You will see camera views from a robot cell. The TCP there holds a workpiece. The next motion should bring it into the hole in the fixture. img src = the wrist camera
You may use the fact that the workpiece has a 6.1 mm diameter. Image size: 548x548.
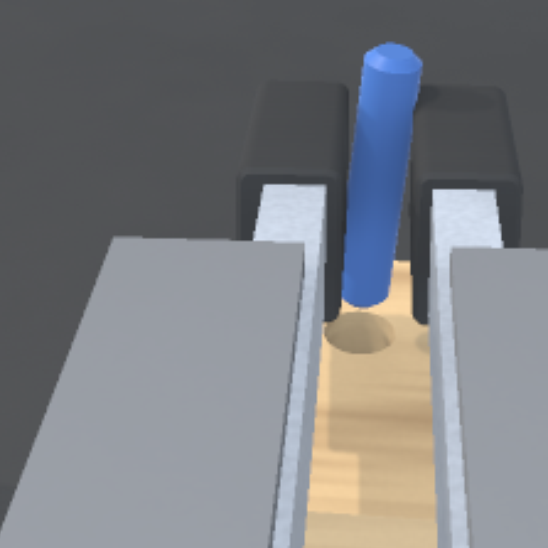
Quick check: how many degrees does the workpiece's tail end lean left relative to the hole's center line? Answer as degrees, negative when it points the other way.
-5
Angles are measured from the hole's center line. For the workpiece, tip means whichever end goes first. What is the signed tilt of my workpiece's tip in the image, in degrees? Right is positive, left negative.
-5°
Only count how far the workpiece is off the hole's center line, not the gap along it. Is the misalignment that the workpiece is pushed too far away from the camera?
Yes
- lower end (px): [360, 297]
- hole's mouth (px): [359, 332]
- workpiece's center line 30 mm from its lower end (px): [394, 53]
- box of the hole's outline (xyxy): [324, 311, 395, 354]
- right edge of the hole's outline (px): [395, 334]
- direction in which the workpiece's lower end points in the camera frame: [-0.11, 0.93, 0.34]
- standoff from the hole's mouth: 4.0 mm
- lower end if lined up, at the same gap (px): [360, 301]
